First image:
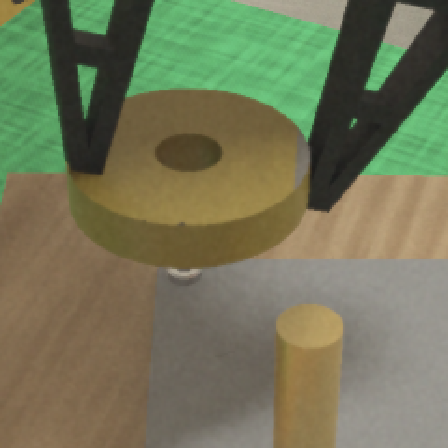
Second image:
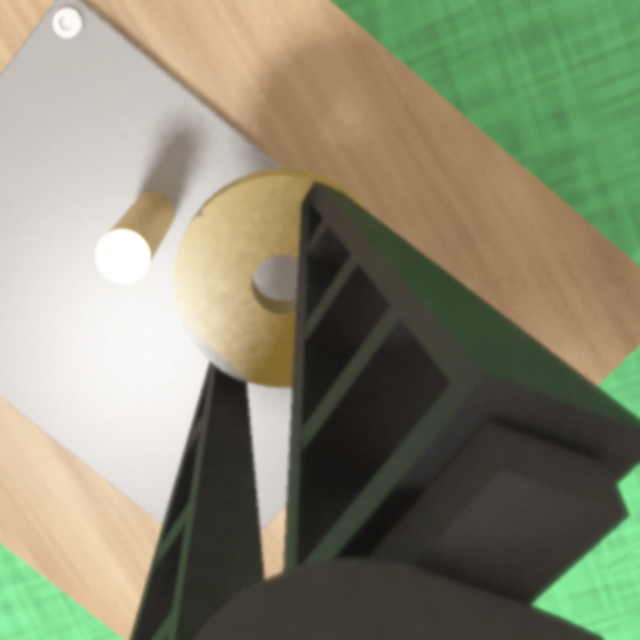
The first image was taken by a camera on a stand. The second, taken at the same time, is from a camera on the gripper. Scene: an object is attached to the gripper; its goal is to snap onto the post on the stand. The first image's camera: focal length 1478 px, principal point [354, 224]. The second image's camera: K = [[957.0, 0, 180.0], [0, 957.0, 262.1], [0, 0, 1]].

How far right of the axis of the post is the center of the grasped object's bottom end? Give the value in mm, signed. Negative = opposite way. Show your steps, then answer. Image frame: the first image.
Leading end at [189, 195], post at [309, 325]
Gap along the axis ≈ 6.5 mm
Pushed straight on, it lands at [189, 228]
Its miss has a component of 121.1 px left
Scale that way ≈ 6.55 px/mm
Offset = 121.1 / 6.55 = 18.5 mm
=> -18.5

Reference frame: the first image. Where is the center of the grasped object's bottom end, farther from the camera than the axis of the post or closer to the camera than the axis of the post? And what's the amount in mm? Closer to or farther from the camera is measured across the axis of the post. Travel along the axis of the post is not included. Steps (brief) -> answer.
The first image: leading end at [189, 195], post at [309, 325]
The second image: leading end at [282, 272], post at [122, 256]
Let g be the gap along the axis, d the offset away from the first image's camera, and s the offset to the right in the first image
s ≈ -18.5 mm
In the first image it looks 19.4 mm out along the axis: 0.75 g + 0.66 d + 0.04 s = 19.4
In the second image it looks 24.5 mm across the axis (right is positive): 1.0 d - 0.09 s = 24.5
Solving: g = 6.8 mm, d = 22.8 mm
=> Farther, 22.8 mm
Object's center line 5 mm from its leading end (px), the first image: [189, 169]
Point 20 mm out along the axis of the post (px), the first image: [315, 217]
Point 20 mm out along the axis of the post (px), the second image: [103, 284]
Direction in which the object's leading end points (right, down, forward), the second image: [0.10, -0.24, 0.96]
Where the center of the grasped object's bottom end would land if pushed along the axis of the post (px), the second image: [282, 263]

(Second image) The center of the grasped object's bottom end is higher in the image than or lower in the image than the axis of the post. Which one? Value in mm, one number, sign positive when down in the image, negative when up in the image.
+0.6

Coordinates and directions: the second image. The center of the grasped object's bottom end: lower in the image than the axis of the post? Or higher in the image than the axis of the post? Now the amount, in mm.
Lower, 0.6 mm
